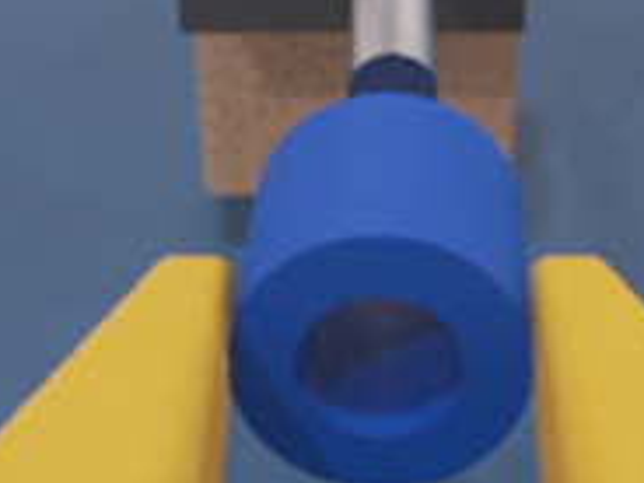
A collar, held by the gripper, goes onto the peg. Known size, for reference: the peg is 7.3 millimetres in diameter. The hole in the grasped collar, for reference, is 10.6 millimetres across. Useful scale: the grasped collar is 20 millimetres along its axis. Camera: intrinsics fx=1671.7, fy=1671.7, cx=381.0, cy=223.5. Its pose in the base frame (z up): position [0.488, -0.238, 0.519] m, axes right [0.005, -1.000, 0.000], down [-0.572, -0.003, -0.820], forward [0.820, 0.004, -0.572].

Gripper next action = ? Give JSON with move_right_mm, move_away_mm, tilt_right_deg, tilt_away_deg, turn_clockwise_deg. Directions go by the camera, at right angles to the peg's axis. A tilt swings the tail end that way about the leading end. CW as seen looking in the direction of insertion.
{"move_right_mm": 0.3, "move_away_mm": -0.8, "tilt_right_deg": 1, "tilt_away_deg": 5, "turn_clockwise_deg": 0}
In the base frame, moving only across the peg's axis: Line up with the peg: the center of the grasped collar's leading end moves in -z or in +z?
+z
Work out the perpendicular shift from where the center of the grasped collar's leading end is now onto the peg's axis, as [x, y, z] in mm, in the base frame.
[0.0, -0.3, 0.8]
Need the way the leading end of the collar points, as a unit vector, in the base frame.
[1.00, -0.02, -0.08]
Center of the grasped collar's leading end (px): (388, 211)
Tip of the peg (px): (392, 92)
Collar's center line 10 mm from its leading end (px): (384, 284)
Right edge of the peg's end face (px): (438, 92)
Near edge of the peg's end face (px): (392, 52)
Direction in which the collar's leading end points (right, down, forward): [0.03, -0.50, 0.87]
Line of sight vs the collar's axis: 30 deg
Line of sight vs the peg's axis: 30 deg
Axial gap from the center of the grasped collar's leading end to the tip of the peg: 15.5 mm
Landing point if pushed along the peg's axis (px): (388, 101)
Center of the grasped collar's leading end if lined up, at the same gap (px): (392, 202)
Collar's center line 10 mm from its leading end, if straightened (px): (387, 295)
